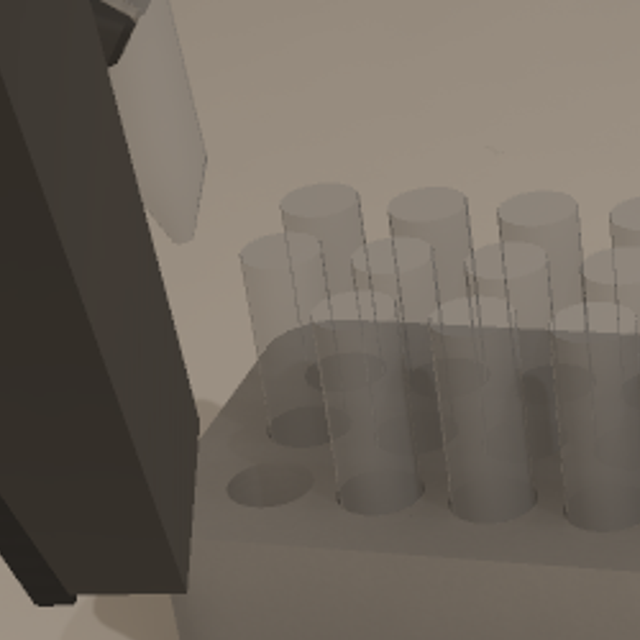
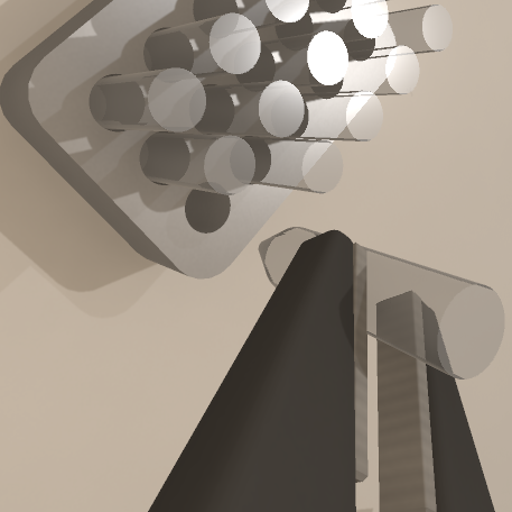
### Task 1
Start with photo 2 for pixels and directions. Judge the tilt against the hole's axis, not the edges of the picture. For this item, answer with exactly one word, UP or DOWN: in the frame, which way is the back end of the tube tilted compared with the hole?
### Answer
DOWN
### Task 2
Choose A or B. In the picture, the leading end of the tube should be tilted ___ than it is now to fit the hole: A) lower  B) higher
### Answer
A
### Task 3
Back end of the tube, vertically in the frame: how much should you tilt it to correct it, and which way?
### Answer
3°, up
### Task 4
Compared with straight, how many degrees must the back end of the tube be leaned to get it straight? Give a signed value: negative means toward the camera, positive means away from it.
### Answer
+5°
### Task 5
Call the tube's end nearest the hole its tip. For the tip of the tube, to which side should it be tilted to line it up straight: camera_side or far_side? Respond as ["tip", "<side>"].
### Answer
["tip", "camera_side"]
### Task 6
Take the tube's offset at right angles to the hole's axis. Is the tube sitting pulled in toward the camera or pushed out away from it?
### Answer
Pulled in toward the camera, 5.9 mm.
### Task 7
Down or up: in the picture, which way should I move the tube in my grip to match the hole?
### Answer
up
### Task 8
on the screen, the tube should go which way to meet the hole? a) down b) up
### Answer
b
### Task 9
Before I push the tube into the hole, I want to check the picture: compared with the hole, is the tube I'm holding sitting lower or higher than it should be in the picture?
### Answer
lower
